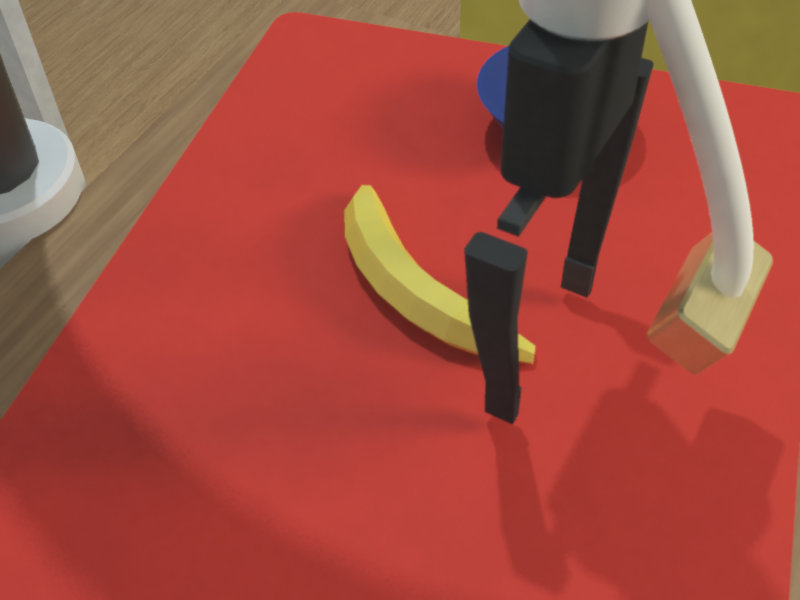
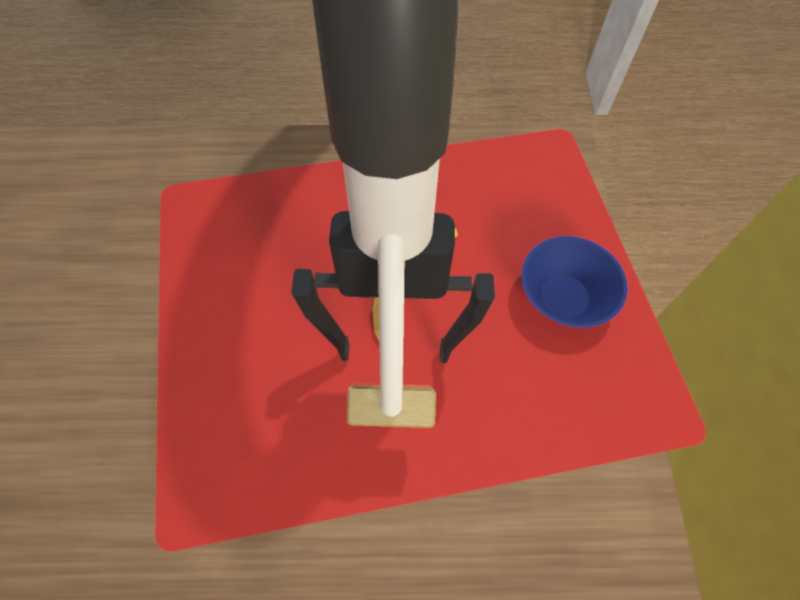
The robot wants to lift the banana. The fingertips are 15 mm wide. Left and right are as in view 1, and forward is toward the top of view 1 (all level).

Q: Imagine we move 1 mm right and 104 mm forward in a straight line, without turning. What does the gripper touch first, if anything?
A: The banana
